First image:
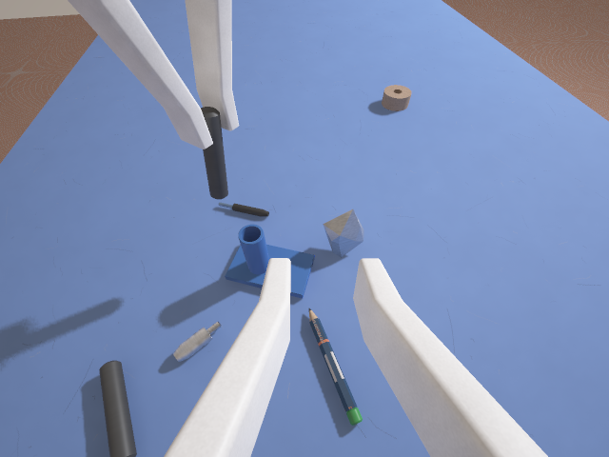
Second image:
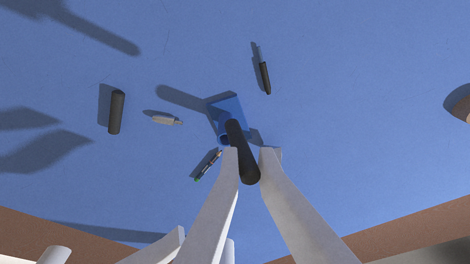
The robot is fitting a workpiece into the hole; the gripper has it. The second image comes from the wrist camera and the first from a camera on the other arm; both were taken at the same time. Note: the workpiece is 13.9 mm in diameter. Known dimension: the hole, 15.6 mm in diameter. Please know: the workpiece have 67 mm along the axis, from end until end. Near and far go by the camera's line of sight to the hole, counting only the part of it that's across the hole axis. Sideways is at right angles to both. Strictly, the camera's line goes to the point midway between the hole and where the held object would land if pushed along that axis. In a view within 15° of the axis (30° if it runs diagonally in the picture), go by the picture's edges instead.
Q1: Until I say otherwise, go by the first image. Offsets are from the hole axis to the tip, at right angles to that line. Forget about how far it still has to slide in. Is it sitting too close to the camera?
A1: No
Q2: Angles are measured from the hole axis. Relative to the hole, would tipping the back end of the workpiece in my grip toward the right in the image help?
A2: No
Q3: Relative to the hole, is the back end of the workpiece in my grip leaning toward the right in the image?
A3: Yes
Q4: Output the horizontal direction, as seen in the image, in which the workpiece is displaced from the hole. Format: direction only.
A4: left
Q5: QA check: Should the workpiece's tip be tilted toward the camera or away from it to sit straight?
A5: The tip should be tilted 6° away from the camera.
